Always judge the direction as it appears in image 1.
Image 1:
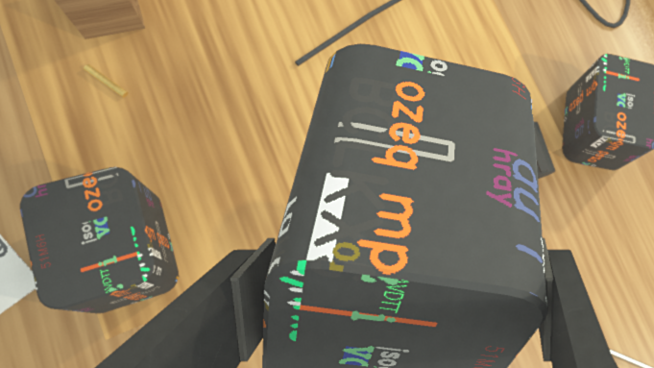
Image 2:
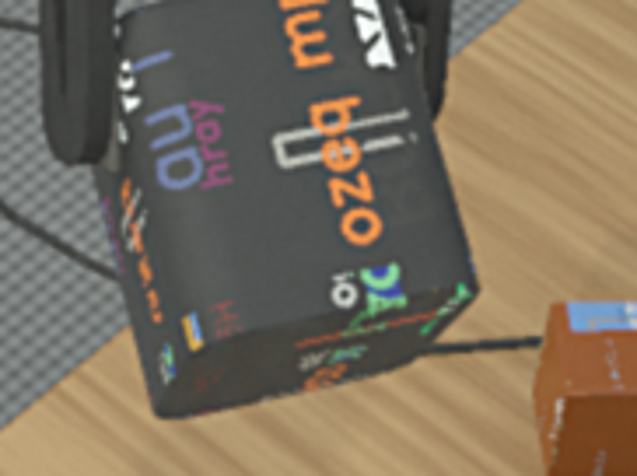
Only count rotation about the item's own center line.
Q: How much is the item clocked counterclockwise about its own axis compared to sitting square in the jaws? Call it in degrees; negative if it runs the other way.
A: -16
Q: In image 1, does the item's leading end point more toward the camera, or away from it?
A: away
